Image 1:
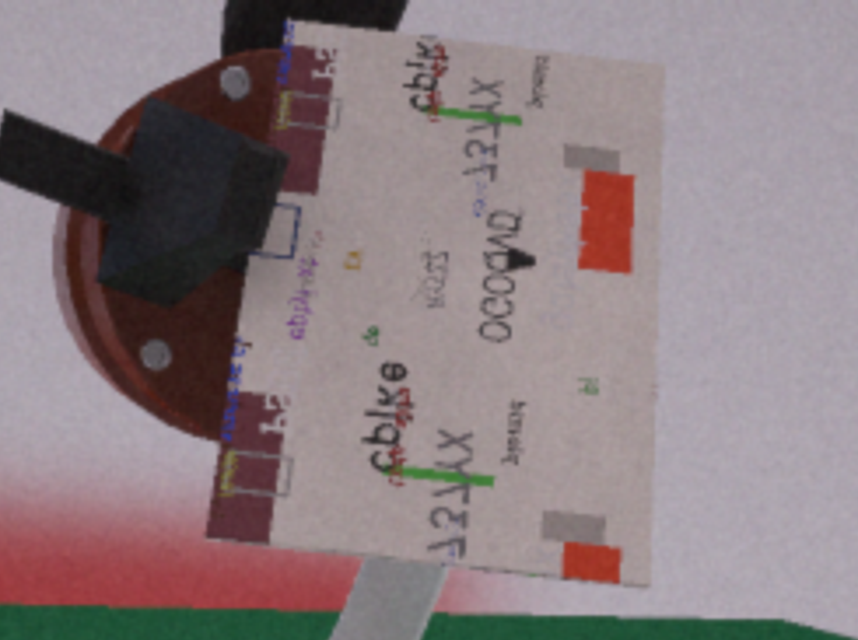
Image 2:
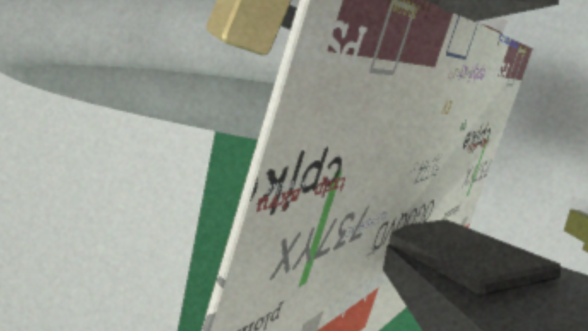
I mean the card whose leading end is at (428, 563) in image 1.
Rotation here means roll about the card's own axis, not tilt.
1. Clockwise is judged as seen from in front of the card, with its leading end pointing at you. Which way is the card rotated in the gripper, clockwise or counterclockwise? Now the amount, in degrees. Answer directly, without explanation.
20° counterclockwise
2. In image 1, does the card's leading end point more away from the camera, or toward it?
toward
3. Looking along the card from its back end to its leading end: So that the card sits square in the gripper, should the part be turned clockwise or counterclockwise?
counterclockwise
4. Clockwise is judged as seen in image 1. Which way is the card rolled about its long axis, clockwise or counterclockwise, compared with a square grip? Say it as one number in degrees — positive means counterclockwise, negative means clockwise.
20
